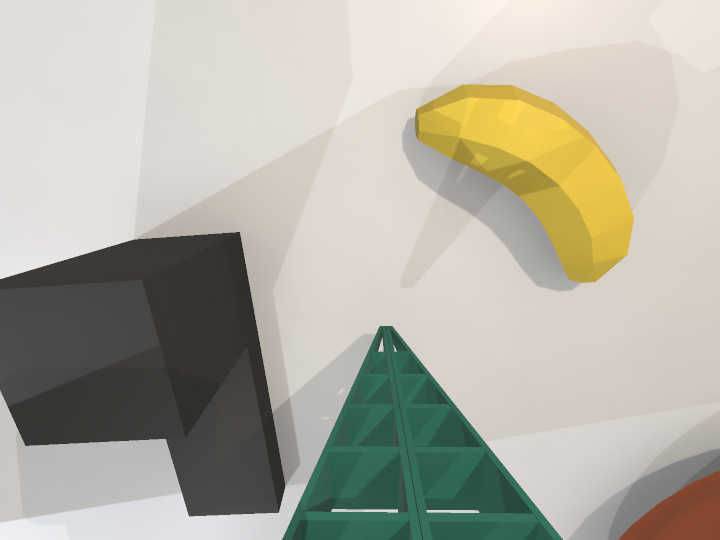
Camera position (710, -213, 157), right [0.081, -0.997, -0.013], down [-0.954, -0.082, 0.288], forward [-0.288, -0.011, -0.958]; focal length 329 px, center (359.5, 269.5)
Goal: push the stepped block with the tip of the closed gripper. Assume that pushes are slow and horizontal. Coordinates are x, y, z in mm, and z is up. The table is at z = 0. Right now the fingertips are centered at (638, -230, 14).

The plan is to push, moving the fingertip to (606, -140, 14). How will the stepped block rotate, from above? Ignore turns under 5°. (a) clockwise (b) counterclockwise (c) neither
a

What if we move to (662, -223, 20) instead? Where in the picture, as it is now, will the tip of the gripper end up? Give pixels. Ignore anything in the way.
(377, 286)
